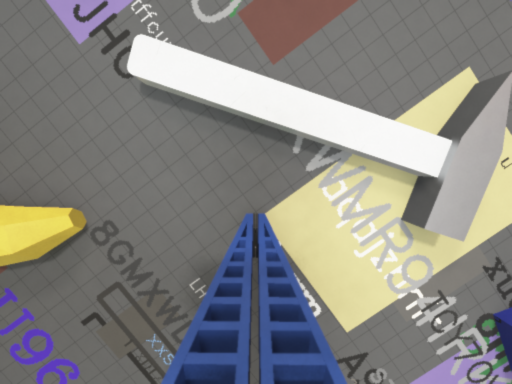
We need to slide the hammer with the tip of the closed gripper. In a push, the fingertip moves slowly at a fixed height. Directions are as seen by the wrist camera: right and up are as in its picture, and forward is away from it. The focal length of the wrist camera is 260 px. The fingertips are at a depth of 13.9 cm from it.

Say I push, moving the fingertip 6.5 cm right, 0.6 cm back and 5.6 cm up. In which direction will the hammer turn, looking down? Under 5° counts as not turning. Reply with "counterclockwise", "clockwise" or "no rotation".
clockwise
